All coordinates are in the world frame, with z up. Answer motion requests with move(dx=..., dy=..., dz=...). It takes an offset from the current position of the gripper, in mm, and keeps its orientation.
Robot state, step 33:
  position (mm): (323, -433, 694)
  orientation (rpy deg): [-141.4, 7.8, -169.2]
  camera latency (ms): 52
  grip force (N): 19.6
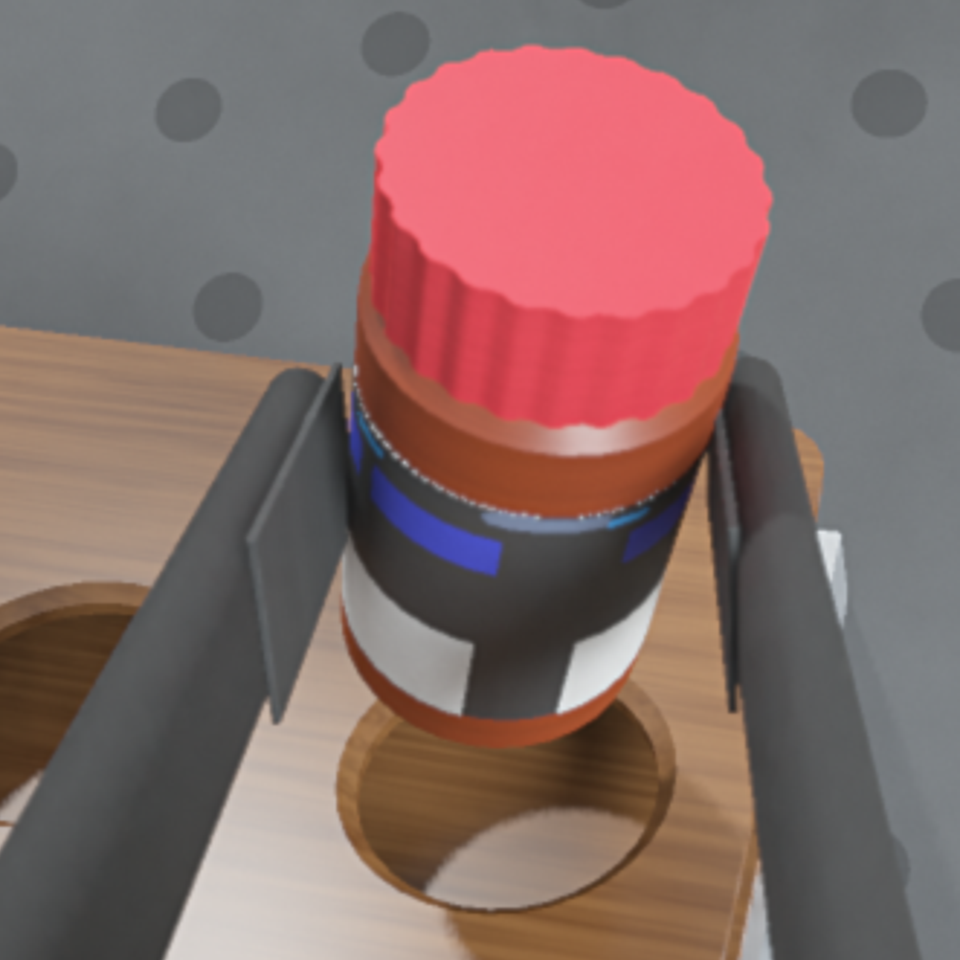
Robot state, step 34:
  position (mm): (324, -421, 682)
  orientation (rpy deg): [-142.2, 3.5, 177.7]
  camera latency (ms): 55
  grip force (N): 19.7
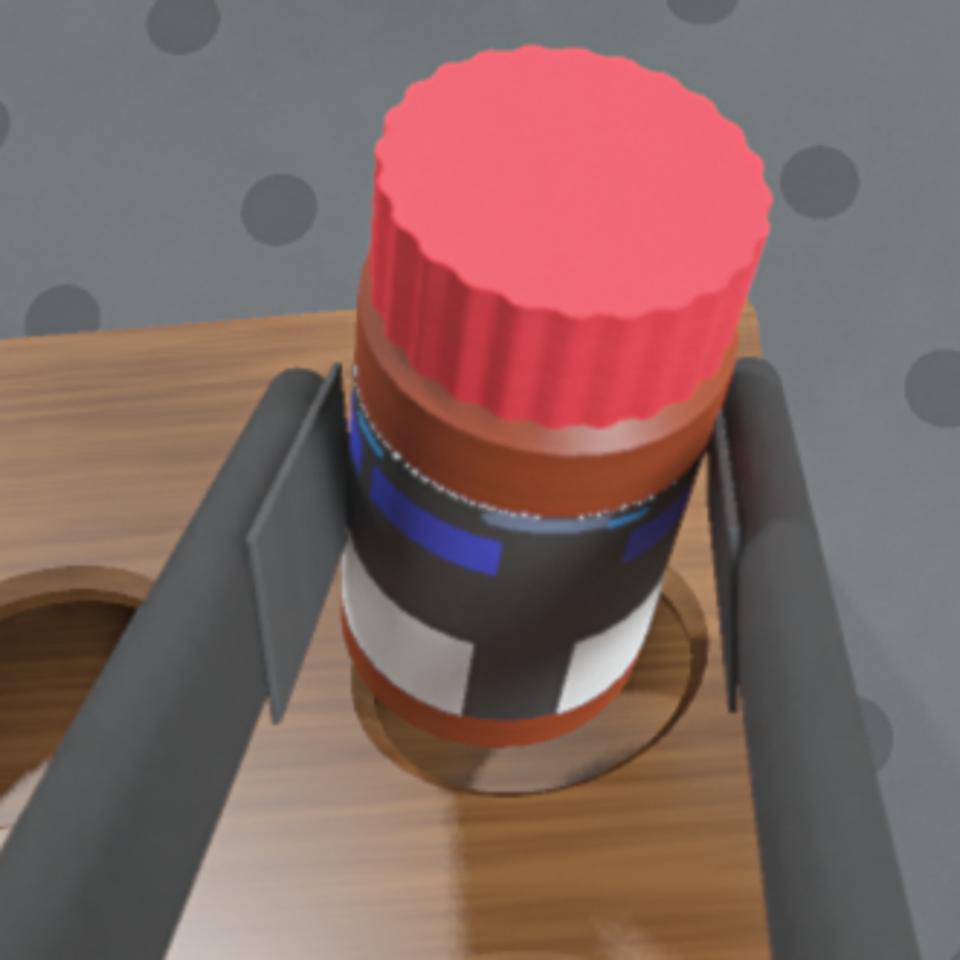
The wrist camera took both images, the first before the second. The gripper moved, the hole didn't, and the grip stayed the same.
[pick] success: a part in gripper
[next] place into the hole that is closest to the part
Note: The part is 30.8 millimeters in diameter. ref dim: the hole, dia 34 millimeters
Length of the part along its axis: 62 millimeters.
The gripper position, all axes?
(324, -421, 682)

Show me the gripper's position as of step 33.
(323, -433, 694)
